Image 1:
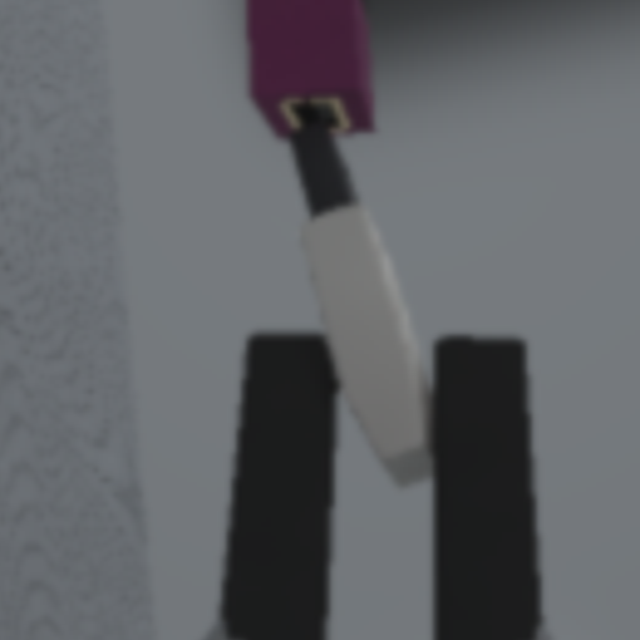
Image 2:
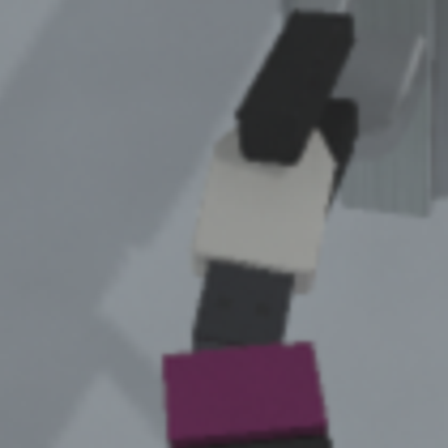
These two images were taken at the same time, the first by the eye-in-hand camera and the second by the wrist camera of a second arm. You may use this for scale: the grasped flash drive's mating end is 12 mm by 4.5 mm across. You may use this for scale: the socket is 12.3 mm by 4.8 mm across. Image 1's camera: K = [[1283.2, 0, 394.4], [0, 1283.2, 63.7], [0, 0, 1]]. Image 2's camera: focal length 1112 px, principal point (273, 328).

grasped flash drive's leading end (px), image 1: (318, 151)
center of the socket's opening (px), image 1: (316, 115)
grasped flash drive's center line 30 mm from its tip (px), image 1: (393, 405)
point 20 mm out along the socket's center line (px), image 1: (325, 296)
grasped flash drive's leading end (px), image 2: (235, 352)
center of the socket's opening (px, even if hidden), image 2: (238, 376)
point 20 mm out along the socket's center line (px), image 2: (224, 265)
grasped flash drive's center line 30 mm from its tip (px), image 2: (273, 167)
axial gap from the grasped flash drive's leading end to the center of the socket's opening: 0.40 cm
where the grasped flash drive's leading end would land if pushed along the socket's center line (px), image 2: (238, 376)
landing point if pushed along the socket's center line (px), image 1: (316, 115)
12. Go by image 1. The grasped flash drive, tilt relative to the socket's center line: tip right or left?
left
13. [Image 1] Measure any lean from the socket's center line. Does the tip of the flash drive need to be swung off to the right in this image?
Yes.
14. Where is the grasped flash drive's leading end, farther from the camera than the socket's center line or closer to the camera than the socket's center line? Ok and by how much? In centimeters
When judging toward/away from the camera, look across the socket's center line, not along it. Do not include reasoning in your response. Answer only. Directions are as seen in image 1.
0.00 cm
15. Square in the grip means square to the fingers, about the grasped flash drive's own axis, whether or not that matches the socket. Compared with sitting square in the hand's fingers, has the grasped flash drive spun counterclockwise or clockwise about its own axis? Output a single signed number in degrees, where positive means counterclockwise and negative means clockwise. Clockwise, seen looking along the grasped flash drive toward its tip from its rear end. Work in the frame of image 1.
+11
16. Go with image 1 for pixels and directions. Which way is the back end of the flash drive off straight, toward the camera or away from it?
Toward the camera, by 18°.
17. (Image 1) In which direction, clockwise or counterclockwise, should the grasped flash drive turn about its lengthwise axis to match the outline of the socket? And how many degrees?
clockwise, 3°
